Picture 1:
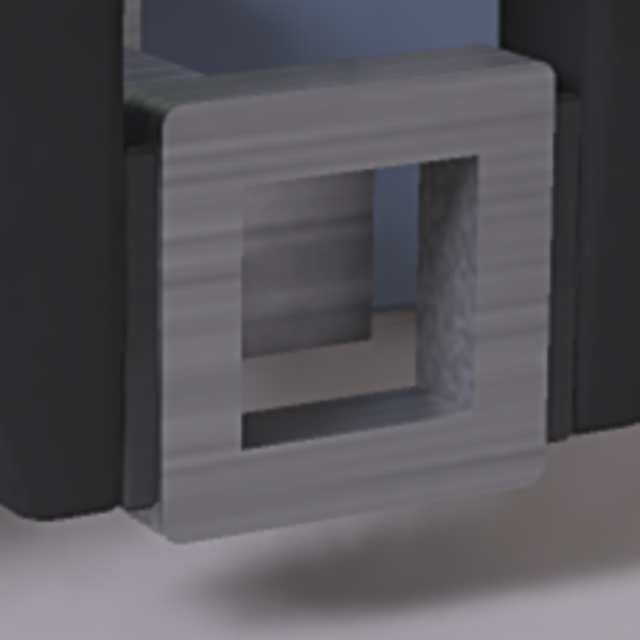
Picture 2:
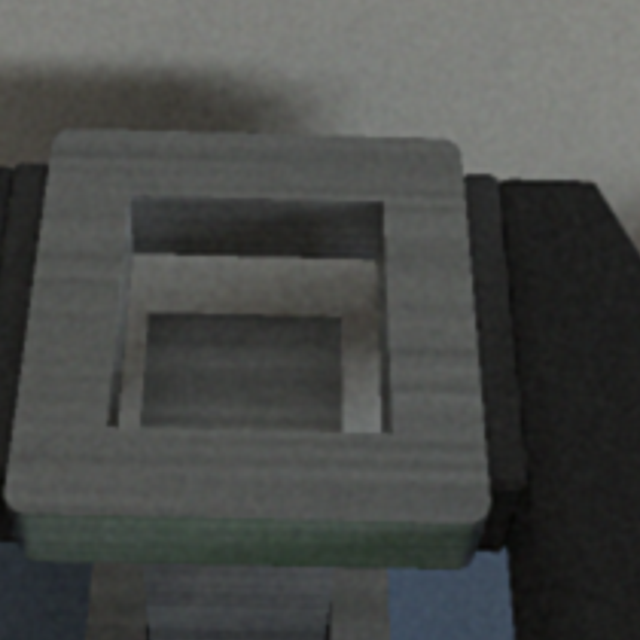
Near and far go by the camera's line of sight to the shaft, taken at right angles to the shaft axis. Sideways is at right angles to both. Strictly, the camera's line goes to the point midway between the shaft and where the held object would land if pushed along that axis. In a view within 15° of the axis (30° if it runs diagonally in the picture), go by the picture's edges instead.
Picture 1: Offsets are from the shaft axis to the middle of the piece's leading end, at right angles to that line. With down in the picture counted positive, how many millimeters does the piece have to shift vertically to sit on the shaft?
-0.9 mm
